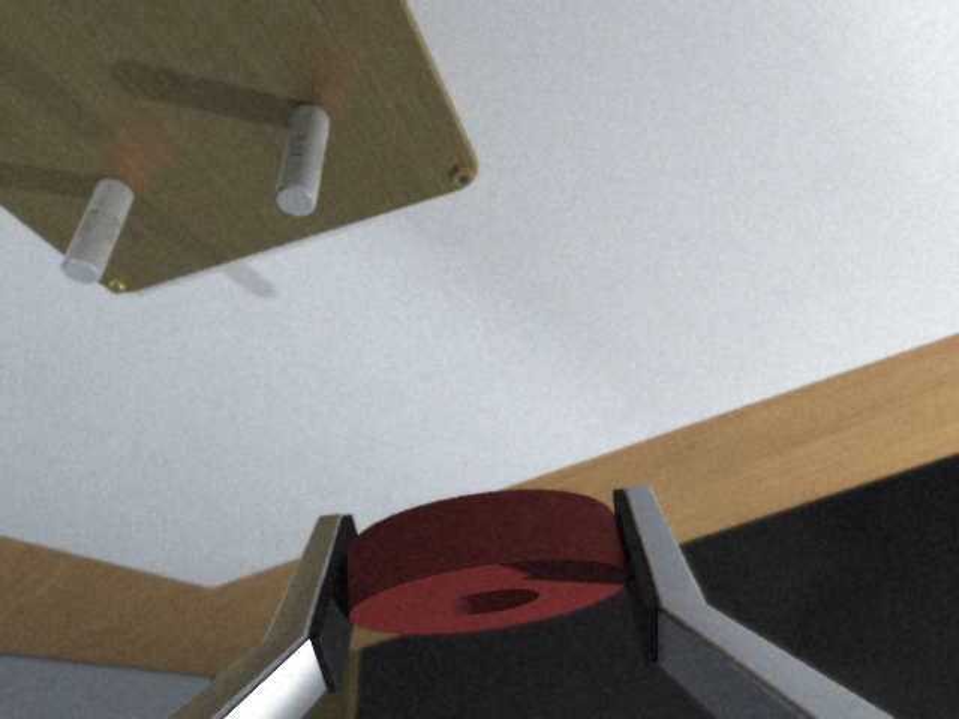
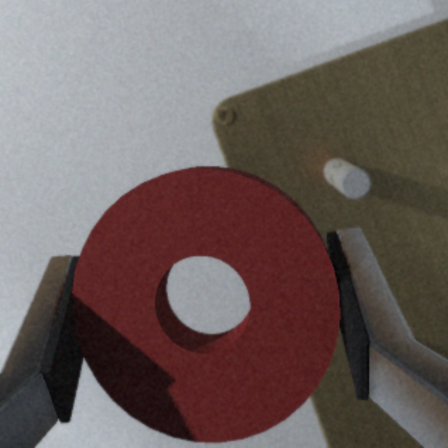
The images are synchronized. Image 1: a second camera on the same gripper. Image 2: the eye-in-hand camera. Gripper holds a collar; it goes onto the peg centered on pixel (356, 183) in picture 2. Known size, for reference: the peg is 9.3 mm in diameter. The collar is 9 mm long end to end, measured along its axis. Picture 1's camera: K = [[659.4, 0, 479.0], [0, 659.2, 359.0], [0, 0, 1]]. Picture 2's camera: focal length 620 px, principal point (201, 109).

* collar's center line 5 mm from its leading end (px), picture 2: (205, 297)
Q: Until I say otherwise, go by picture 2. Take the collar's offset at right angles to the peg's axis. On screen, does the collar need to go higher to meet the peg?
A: Yes
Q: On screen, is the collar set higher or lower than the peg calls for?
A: lower
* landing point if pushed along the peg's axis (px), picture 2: (217, 203)
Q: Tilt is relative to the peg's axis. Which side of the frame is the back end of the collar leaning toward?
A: Left
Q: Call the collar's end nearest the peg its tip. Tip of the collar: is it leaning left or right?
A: Right.
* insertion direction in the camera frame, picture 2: [0.04, -0.01, 1.00]
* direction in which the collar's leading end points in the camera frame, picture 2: [0.14, 0.04, 0.99]
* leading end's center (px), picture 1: (482, 539)
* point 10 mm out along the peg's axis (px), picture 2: (363, 188)
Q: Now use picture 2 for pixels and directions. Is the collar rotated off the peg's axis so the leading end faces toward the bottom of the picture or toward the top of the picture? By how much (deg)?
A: 3 degrees down
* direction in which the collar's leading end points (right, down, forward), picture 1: [-0.13, -0.84, 0.53]
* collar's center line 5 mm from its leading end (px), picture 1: (486, 573)
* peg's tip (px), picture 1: (294, 202)
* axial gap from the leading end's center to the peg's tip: 84 mm
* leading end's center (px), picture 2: (209, 289)
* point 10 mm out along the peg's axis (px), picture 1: (288, 232)
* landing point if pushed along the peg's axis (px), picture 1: (470, 176)
